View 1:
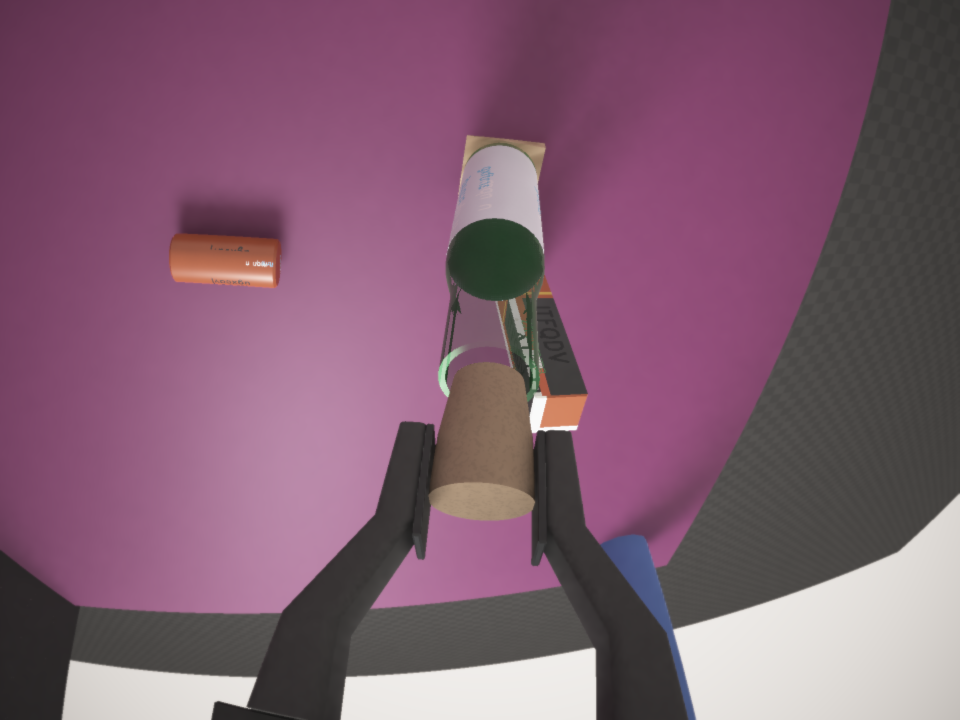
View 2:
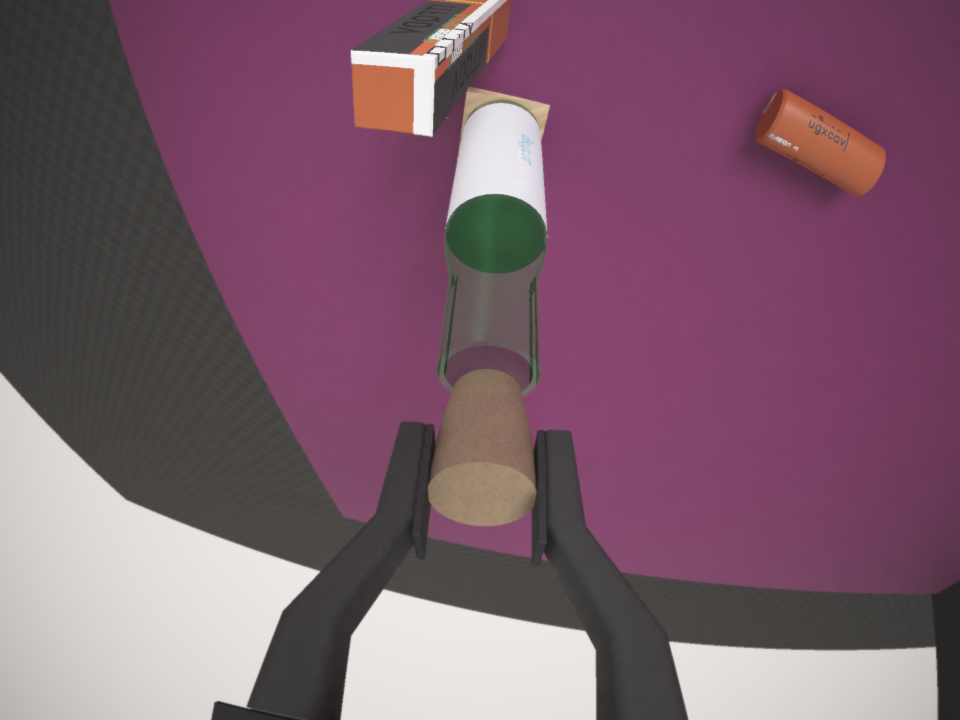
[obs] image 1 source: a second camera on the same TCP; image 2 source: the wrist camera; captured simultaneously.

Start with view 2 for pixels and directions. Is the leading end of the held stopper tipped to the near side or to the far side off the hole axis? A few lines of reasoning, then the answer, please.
If it were straight, the held stopper would be seen about 55° from end-on
It's seen about 44° from end-on
Its tail end leans 55 - 44 = 11° to the near side, so its leading end points to the far side
Answer: Far side

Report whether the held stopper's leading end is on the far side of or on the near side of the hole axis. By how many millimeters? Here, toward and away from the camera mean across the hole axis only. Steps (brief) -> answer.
View 2: leading end at (487, 395), hole at (488, 374)
View 1: leading end at (488, 383), hole at (488, 379)
Let g be the gap along the axis, d the offset away from view 2's camera, and s the offset to the right in view 2
s ≈ 0.0 mm
In view 2 it looks 5.2 mm out along the axis: 0.8 g + 0.61 d = 5.2
In view 1 it looks 0.8 mm out along the axis: 0.7 g - 0.71 d = 0.8
Solving: g = 4.2 mm, d = 3.0 mm
Answer: 3.0 mm to the far side

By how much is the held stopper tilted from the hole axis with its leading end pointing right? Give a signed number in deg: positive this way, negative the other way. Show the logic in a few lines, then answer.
Leading end at (487, 395)
30 mm back along its center line: (482, 493)
If it were straight, that would be at (480, 506)
The difference has a component of 0.7 px right
At about 4.65 px/mm, that's 0.7 / 4.65 = 0.2 mm
Its tail end leans asin(0.2 / 30) = 0° that way
Answer: 0

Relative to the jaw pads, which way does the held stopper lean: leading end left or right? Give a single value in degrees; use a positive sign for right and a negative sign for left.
0

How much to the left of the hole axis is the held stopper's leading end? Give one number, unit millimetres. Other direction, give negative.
0.0
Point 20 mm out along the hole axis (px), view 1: (485, 441)
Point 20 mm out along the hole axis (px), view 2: (484, 444)
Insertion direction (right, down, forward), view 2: [0.05, -0.79, 0.61]
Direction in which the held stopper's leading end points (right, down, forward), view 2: [0.04, -0.65, 0.76]
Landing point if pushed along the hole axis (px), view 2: (487, 381)
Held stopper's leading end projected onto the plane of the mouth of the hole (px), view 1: (489, 371)
